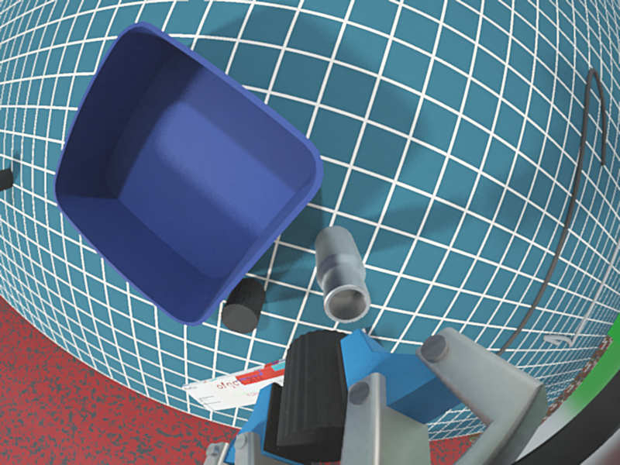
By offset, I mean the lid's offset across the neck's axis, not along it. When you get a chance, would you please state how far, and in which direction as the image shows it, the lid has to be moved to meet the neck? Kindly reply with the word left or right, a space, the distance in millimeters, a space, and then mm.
right 10 mm
